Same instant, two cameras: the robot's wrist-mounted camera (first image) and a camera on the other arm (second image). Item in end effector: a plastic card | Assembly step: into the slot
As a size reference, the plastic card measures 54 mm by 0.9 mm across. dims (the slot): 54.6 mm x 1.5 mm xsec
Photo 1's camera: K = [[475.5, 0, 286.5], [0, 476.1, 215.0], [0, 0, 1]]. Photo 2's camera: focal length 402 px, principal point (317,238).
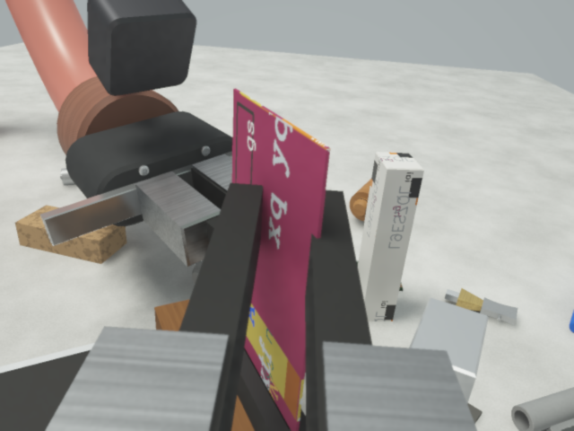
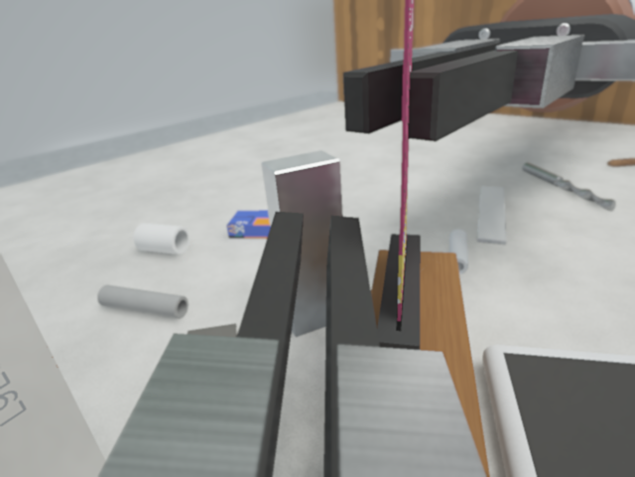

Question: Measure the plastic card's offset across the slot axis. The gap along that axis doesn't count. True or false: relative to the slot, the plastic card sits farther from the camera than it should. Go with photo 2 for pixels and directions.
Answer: True

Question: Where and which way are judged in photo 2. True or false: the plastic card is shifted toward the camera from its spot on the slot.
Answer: False

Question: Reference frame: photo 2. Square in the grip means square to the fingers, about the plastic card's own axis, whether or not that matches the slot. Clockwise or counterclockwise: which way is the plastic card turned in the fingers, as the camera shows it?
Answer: counterclockwise

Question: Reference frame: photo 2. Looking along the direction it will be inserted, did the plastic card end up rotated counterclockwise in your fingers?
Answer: Yes
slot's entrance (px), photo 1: (254,364)
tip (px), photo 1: (259,371)
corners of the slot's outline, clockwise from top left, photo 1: (226,317), (229,316), (292,425), (287,427)
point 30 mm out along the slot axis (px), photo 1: (258,290)
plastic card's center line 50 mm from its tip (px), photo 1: (266,239)
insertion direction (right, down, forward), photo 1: [-0.07, 0.89, 0.45]
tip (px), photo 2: (402,271)
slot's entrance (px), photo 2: (402,277)
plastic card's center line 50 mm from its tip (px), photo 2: (406,126)
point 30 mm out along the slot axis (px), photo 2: (404,195)
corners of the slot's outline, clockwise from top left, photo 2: (402,241), (406,241), (401,329), (395,329)
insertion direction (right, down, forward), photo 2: [0.07, 0.88, 0.46]
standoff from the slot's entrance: 0.2 mm
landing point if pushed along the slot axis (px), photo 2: (402,272)
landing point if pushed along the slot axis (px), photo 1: (259,371)

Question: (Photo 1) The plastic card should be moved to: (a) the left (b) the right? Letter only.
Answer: a

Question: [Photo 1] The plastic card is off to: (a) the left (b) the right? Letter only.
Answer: b
